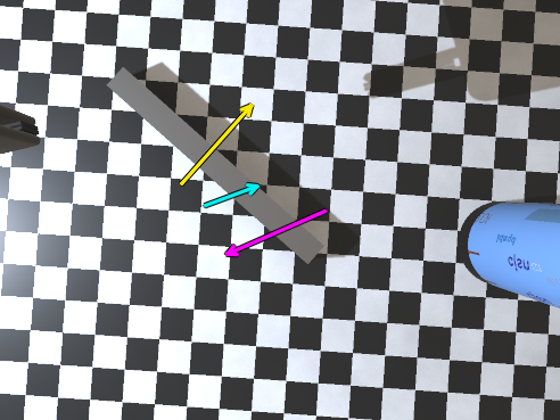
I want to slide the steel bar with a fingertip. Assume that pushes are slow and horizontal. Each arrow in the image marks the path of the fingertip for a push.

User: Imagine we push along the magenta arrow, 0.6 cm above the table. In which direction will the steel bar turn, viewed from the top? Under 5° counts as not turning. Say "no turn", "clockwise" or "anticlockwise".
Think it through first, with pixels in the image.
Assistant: The push goes from [325, 210] to [227, 254].
In the image, it goes mostly left.
The center of mass is at [215, 166].
The push's line passes below the center of mass.
Pushing left, below the center of mass, turns it clockwise.
Answer: clockwise
